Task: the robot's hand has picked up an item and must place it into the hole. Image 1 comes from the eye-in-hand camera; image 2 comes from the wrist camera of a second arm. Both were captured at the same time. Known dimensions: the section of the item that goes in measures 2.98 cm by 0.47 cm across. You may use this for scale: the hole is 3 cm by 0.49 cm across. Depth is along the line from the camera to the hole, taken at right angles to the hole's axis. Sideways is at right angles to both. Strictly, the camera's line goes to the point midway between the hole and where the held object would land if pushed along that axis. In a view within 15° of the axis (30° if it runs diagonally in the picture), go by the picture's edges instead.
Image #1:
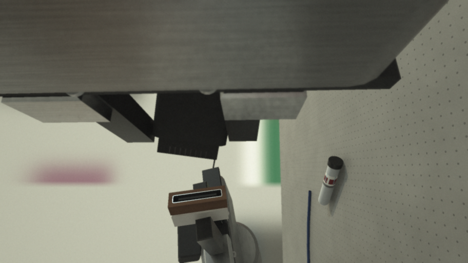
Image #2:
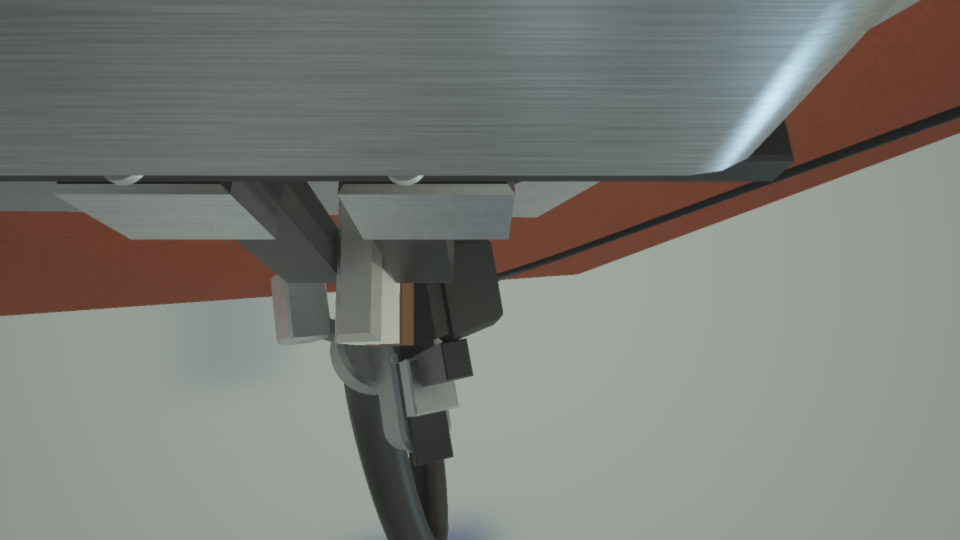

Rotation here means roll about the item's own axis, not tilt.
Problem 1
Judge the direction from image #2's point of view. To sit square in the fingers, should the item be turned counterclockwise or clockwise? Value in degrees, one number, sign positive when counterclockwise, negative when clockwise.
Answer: 10

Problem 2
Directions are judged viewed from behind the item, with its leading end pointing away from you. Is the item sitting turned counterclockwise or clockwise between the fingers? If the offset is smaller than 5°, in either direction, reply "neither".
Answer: counterclockwise

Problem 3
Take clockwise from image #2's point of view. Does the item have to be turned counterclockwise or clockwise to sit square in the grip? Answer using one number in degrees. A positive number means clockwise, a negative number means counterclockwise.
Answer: -10
